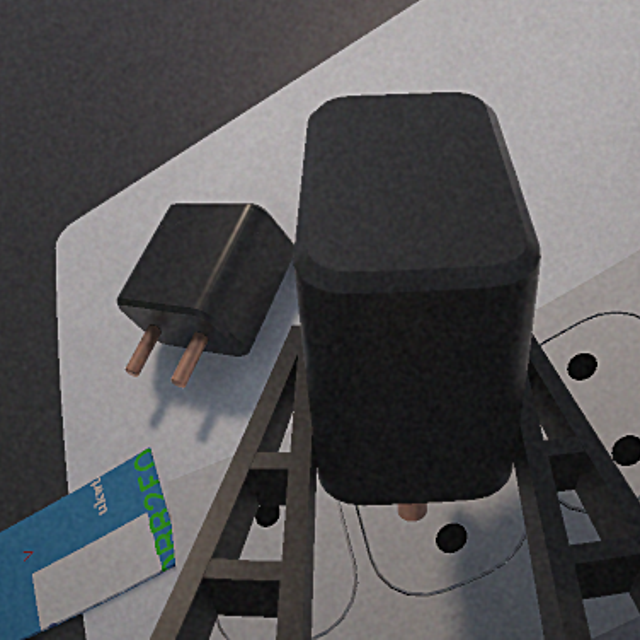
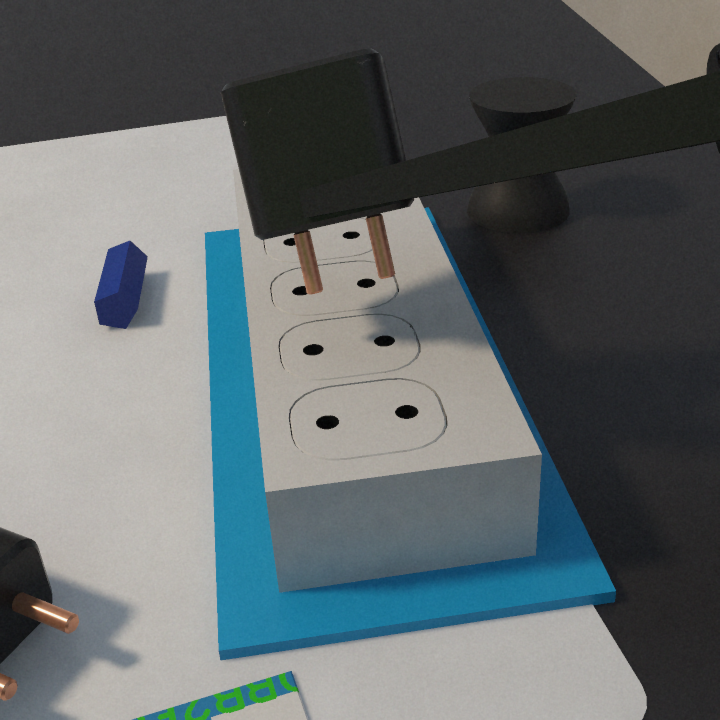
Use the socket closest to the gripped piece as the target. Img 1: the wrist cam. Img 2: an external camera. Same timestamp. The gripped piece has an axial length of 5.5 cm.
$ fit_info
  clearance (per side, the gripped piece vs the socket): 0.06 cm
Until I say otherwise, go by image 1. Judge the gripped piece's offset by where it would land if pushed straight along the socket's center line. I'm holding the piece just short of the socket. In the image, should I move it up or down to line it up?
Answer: up
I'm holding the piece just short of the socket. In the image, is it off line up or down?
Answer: down
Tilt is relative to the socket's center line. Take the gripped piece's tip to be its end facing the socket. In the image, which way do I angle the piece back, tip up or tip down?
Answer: Tip up
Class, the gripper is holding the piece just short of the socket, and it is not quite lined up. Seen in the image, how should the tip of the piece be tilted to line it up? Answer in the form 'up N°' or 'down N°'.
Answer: up 12°
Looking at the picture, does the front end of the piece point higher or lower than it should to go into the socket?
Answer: lower
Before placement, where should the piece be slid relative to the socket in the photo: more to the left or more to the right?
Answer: It should be slid more to the left.
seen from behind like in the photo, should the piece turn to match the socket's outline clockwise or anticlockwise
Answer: anticlockwise
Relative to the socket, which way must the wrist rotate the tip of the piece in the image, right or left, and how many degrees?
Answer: Right, 23 degrees
